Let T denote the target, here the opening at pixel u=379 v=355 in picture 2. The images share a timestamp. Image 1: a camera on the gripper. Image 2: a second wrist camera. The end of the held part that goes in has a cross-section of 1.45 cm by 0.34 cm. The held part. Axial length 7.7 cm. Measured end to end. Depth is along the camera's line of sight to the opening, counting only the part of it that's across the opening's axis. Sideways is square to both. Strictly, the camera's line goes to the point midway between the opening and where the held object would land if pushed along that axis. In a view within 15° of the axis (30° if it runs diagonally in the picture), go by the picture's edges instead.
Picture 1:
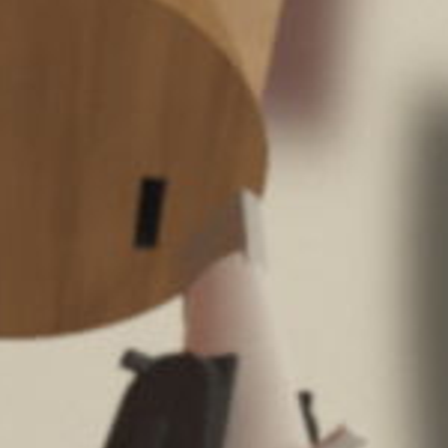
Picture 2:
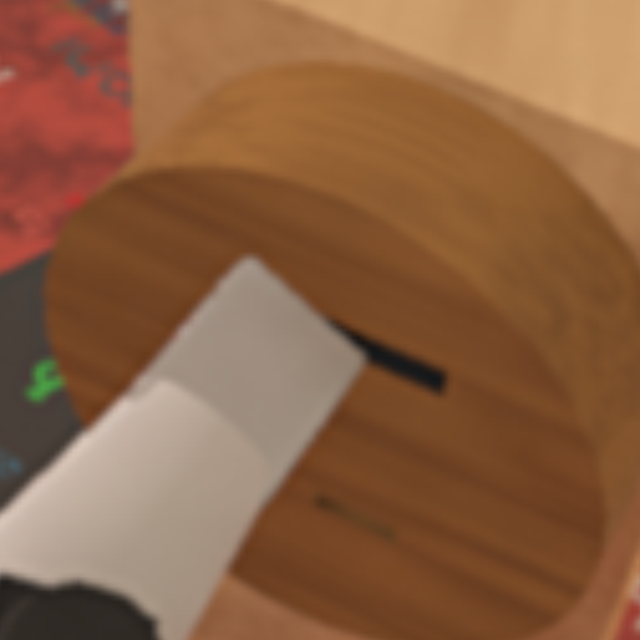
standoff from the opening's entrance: 7.5 mm
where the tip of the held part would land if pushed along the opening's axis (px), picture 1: (213, 191)
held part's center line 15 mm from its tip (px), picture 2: (212, 429)
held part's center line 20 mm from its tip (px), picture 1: (225, 304)
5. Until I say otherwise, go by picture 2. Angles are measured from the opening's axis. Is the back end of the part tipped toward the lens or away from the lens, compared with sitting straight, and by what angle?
Away from the lens, 7°
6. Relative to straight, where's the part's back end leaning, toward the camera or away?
It's leaning away from the camera.
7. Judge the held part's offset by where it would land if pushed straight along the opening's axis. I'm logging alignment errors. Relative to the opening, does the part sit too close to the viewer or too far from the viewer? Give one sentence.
It sits too close to the viewer.
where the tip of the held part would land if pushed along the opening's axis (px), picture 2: (340, 267)
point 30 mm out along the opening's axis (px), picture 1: (171, 346)
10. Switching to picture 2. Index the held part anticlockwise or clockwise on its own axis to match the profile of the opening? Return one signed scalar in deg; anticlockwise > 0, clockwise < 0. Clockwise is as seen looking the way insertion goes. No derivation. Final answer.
30
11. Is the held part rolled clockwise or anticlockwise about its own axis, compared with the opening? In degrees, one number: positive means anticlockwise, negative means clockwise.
-30
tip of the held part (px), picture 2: (301, 313)
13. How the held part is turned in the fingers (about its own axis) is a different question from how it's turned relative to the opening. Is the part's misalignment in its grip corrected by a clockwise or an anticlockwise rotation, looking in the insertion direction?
Clockwise
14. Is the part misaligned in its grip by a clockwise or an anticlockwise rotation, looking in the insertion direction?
Anticlockwise
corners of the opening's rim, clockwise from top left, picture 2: (314, 312), (448, 371), (443, 397), (311, 339)
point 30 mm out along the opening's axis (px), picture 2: (218, 567)
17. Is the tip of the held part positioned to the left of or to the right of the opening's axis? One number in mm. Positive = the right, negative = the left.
-8.2
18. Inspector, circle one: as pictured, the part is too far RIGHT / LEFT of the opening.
Left
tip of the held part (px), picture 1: (220, 219)
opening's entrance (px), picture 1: (149, 214)
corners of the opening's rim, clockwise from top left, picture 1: (141, 176), (167, 177), (157, 249), (132, 249)
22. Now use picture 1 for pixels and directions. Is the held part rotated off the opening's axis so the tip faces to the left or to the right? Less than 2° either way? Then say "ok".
right
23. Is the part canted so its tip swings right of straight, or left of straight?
Right
